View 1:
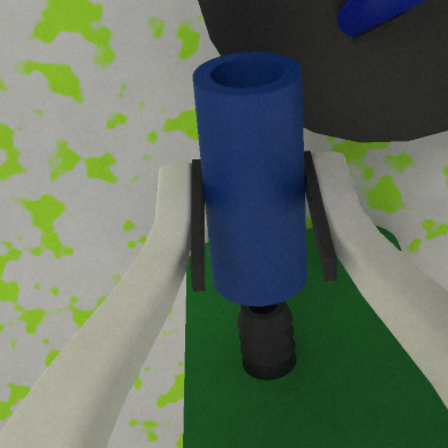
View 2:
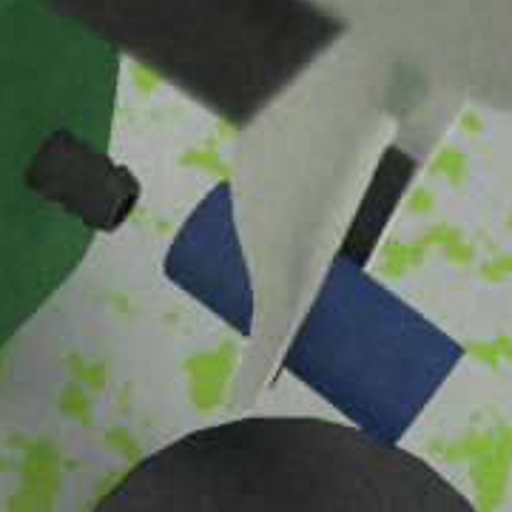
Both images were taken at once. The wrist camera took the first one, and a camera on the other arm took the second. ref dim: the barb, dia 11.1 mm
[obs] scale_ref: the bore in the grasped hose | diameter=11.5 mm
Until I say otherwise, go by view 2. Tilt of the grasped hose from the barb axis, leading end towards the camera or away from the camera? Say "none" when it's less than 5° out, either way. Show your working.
If it were straight, the grasped hose would be seen about 77° from end-on
It's seen about 76° from end-on
Its back end leans 77 - 76 = 1° towards the camera, so its leading end points away from the camera
Answer: none

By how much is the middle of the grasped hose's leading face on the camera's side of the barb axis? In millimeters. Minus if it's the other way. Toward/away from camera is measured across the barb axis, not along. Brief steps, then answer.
View 2: leading end at (199, 226), barb at (124, 208)
View 1: leading end at (259, 277), barb at (263, 304)
Let g be the gap along the axis, d the offset away from view 2's camera, and s the offset downward in view 2
s ≈ -4.0 mm
In view 2 it looks 10.1 mm out along the axis: 0.96 g + 0.29 d = 10.1
In view 1 it looks 0.0 mm across the axis (right is positive): -0.54 d + 0.84 s = 0.0
Solving: g = 12.4 mm, d = -6.2 mm
Answer: 6.2
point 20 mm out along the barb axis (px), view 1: (253, 218)
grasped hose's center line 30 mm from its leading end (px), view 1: (250, 127)
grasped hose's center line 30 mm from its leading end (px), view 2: (373, 357)
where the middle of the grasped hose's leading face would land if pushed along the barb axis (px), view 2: (129, 178)
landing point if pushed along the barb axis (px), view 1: (265, 330)
